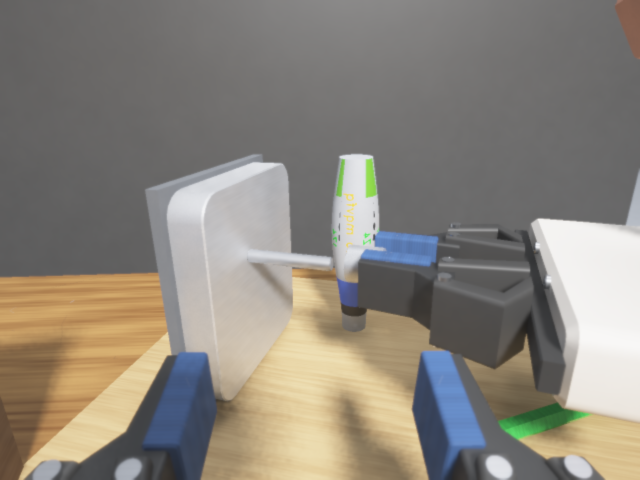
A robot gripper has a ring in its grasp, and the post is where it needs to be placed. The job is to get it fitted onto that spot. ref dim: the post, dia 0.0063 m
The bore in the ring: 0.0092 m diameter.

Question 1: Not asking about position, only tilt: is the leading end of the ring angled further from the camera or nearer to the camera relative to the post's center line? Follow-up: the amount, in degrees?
Further, 3°
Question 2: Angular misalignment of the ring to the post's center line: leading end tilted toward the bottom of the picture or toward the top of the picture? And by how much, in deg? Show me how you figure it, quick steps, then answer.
Leading end at (349, 262)
10 mm back along its center line: (371, 265)
If it were straight, that would be at (371, 265)
The difference has a component of 0.4 px toward the bottom of the picture
At about 2.29 px/mm, that's 0.4 / 2.29 = 0.2 mm
Its back end leans asin(0.2 / 10) = 1° that way, so its leading end points toward the top of the picture
So: Up, 1°
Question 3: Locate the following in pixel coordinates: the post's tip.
(332, 264)
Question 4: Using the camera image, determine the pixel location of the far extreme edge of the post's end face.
(333, 264)
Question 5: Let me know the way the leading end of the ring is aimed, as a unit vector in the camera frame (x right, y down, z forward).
[-0.94, -0.10, 0.33]
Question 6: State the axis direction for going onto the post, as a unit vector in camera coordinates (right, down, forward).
[-0.95, -0.09, 0.29]
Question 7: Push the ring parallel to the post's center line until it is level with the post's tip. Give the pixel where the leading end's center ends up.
(332, 261)
